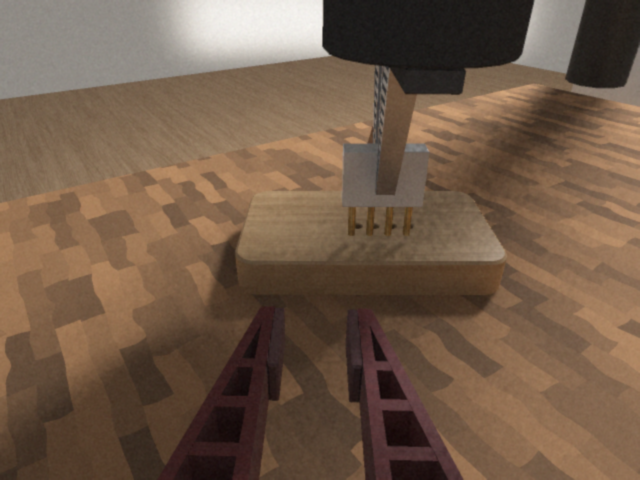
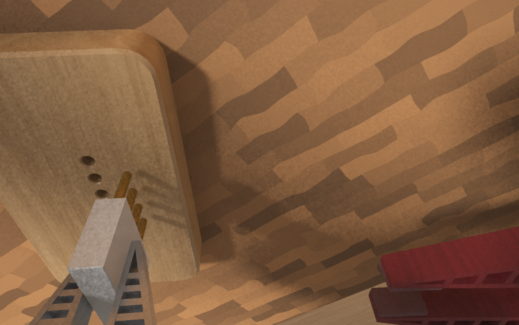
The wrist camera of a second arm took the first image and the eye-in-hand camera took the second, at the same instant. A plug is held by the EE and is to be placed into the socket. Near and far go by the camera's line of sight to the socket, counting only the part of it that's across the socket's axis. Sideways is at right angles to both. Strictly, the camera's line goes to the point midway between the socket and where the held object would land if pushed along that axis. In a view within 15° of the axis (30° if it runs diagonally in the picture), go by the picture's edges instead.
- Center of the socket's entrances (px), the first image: (382, 225)
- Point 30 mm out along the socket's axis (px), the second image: (69, 255)
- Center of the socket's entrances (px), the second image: (98, 186)

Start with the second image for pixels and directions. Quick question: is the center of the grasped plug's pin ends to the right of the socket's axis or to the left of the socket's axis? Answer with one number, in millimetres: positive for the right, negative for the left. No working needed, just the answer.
+13.4

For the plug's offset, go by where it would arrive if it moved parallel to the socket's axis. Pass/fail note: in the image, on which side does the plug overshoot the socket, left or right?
Right
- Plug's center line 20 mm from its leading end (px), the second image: (122, 243)
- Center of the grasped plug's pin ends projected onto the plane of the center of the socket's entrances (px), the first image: (378, 241)
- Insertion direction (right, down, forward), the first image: [0.01, 0.85, 0.52]

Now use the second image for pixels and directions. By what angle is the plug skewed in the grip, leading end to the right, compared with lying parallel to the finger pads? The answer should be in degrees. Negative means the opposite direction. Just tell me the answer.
0
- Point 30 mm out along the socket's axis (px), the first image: (387, 166)
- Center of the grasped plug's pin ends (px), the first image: (378, 234)
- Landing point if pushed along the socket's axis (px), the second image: (137, 191)
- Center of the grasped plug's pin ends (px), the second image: (135, 198)

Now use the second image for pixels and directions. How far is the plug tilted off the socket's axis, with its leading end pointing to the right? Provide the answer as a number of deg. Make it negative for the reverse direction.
0

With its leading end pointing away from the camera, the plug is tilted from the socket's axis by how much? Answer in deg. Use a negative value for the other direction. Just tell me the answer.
0

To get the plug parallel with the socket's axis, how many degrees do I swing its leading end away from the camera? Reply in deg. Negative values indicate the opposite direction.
0

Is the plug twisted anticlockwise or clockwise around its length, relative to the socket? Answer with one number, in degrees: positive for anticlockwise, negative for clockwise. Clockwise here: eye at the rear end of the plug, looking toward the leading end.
0

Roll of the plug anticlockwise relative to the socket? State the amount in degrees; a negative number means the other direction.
0
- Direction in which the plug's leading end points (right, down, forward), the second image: [-0.07, -0.63, 0.77]
